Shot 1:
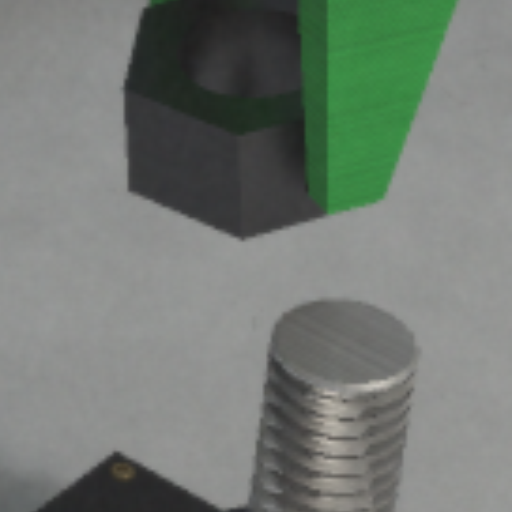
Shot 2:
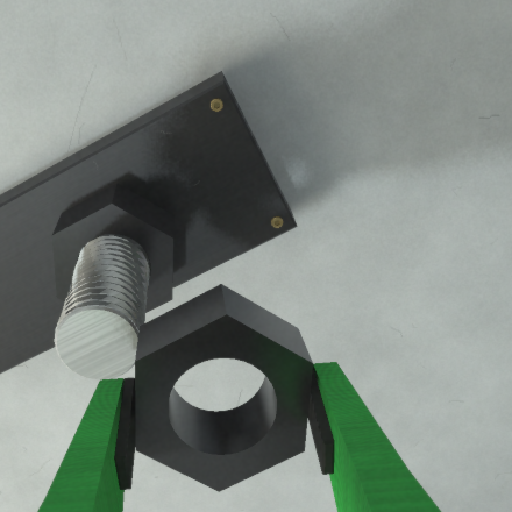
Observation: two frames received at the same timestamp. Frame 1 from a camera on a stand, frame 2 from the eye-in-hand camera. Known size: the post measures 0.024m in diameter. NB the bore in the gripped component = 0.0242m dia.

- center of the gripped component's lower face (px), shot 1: [257, 156]
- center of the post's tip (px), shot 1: [345, 340]
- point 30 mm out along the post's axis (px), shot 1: [368, 182]
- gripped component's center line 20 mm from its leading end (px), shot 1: [254, 54]
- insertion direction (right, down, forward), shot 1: [-0.05, 0.82, 0.57]
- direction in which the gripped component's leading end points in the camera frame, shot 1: [0.07, 0.80, 0.60]
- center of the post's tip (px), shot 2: [98, 345]
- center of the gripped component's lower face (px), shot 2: [217, 368]
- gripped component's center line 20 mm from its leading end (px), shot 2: [222, 407]
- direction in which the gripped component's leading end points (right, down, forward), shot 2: [-0.04, -0.38, 0.93]
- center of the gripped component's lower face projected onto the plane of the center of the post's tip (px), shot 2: [215, 338]
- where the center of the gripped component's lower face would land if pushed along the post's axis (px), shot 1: [248, 231]

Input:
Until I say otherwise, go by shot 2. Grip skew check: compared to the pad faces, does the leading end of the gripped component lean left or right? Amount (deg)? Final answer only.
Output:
left, 1°

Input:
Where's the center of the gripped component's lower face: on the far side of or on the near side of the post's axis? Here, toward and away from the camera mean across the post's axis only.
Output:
near side

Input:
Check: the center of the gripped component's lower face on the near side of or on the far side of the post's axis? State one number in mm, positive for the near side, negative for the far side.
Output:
4.6

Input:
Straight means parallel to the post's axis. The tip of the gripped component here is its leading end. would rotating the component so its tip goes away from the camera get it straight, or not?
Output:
no

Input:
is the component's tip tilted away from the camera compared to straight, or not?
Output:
yes

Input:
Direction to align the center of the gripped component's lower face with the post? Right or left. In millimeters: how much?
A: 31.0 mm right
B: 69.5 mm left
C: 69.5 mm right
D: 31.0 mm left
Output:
D

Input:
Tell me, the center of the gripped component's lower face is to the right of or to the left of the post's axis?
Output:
right
